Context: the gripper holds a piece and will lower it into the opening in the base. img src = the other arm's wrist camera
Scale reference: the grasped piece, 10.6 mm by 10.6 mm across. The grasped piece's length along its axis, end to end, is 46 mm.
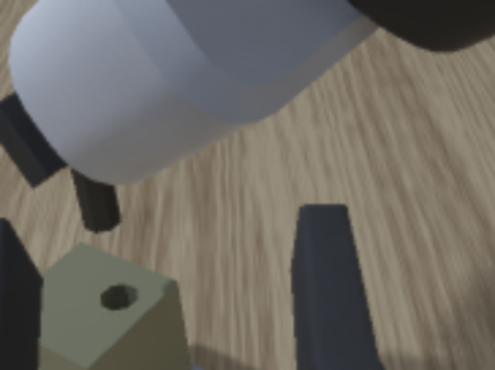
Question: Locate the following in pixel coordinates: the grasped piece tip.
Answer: (102, 220)
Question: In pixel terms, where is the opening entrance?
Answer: (118, 297)
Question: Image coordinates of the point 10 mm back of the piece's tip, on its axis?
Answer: (96, 192)
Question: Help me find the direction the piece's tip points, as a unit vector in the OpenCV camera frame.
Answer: [0.09, 0.72, 0.68]
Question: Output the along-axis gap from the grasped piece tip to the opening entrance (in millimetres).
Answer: 29.4 mm
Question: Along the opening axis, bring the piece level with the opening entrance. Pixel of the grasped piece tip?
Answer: (119, 297)
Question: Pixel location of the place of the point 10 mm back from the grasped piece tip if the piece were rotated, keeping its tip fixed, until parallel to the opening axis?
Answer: (96, 192)
